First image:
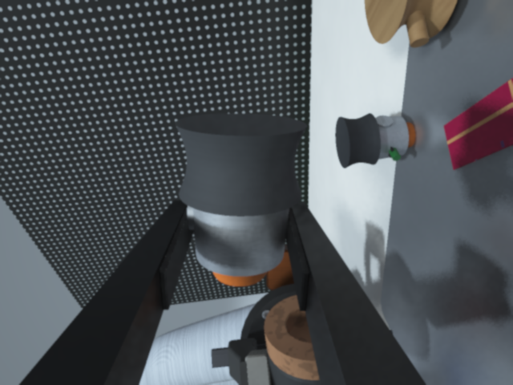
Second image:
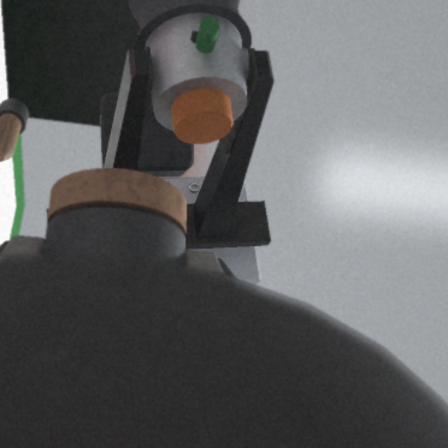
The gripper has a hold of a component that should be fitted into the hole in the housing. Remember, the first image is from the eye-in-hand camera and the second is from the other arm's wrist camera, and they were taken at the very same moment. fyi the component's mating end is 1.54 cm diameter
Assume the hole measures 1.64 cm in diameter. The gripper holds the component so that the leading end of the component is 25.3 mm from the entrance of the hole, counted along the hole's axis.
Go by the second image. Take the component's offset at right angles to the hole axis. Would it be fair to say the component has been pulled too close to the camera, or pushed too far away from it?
pushed
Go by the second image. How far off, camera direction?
7 mm too far from the camera.
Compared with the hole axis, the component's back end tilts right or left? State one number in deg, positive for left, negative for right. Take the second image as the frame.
+8
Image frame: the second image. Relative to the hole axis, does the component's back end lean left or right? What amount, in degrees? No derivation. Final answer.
8° left
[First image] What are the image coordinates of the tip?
(239, 271)
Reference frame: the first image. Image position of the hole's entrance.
(311, 322)
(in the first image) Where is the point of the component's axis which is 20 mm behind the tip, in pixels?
(240, 205)
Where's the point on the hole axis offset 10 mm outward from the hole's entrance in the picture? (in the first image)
(309, 296)
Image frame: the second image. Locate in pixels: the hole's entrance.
(119, 202)
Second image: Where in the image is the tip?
(203, 128)
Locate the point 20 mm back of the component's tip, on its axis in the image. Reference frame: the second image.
(194, 62)
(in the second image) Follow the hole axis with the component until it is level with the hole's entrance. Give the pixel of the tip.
(200, 219)
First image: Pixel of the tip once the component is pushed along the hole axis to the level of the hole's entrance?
(250, 341)
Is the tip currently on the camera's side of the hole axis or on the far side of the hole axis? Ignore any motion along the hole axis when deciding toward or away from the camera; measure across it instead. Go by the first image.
camera's side
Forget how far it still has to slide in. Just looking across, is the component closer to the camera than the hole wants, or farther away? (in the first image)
closer
